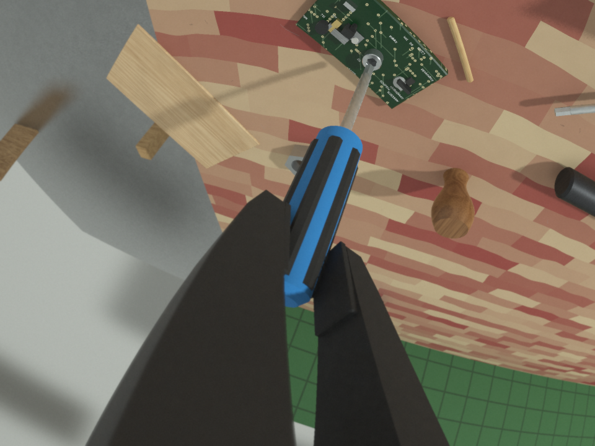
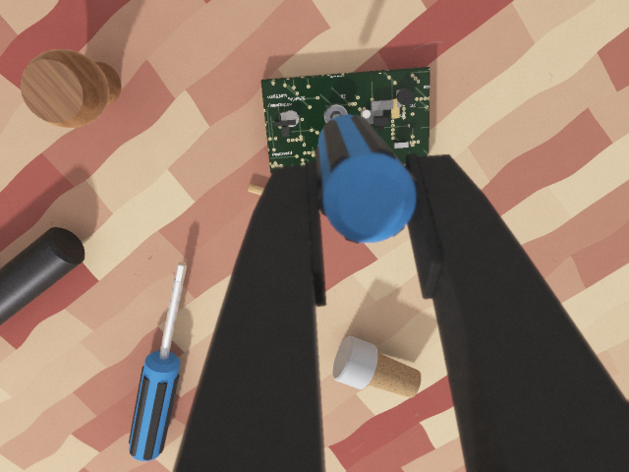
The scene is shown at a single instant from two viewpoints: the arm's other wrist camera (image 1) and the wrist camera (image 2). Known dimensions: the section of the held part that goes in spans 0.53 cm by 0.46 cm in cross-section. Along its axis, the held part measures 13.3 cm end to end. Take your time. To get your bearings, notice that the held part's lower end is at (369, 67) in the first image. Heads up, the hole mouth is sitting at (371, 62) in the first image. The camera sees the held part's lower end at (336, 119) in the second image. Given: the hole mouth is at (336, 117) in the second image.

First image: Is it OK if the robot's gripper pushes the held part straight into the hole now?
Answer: Yes. It's lined up and straight, so guide it straight in.
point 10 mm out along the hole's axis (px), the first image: (368, 71)
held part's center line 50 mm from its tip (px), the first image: (347, 122)
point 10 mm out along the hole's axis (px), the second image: (337, 119)
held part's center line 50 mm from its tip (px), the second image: (344, 137)
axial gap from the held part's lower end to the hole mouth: 6 mm
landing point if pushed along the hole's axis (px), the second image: (336, 117)
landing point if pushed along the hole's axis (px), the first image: (371, 62)
